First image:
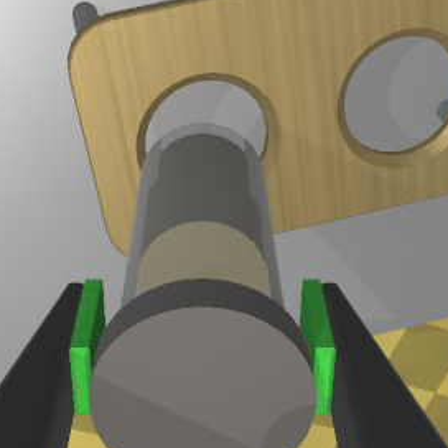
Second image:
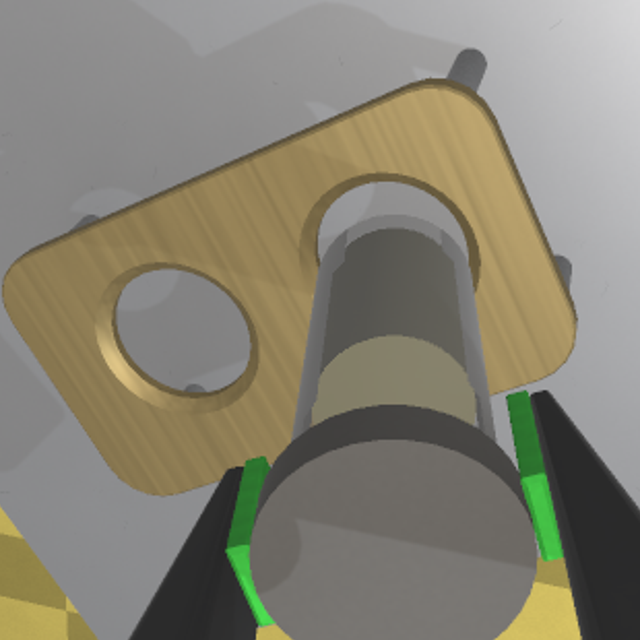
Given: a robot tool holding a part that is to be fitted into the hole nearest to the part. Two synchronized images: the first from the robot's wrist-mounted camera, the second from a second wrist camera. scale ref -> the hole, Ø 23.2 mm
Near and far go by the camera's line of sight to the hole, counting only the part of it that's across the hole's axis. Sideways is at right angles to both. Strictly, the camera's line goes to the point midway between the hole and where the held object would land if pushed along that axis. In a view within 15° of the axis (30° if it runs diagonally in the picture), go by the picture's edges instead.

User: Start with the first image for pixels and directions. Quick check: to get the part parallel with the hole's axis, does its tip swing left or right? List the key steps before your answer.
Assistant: Tip at (202, 179)
50 mm back along its center line: (202, 340)
If it were straight, that would be at (274, 339)
The difference has a component of 64.8 px left
At about 8.0 px/mm, that's 64.8 / 8.0 = 8.1 mm
Its rear end leans asin(8.1 / 50) = 9° that way, so its tip points right
Answer: Left
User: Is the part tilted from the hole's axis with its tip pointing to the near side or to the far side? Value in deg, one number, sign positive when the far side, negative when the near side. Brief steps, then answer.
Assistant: Tip at (202, 179)
50 mm back along its center line: (202, 340)
If it were straight, that would be at (274, 339)
The difference has a component of 26.0 px to the near side
At about 6.5 px/mm, that's 26.0 / 6.5 = 4.0 mm
Its rear end leans asin(4.0 / 50) = 5° that way, so its tip points to the far side
Answer: 5
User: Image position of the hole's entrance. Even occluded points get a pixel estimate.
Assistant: (209, 145)
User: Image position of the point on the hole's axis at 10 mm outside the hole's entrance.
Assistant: (220, 166)
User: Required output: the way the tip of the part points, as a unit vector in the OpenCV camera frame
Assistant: [0.00, -0.50, 0.87]
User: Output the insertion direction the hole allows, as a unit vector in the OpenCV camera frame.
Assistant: [-0.18, -0.50, 0.85]
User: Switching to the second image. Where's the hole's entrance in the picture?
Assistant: (388, 261)
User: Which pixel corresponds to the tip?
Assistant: (394, 286)
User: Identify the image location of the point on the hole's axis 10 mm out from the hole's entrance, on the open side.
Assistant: (375, 290)
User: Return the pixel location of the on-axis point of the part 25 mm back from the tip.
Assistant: (394, 369)
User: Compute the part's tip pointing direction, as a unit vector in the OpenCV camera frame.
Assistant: [0.00, -0.50, 0.87]
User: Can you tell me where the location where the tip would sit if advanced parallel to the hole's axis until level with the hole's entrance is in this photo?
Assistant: (409, 250)
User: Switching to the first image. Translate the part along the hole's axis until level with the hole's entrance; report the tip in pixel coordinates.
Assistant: (190, 152)
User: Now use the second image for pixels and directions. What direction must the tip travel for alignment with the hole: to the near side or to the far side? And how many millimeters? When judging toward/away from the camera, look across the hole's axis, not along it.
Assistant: 3.1 mm to the far side
